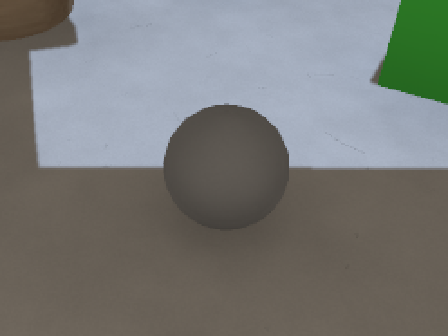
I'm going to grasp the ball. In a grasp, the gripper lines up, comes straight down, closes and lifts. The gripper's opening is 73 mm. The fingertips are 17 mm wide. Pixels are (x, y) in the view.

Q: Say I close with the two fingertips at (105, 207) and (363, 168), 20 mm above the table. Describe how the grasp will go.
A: It's held firmly, and lifts cleanly.
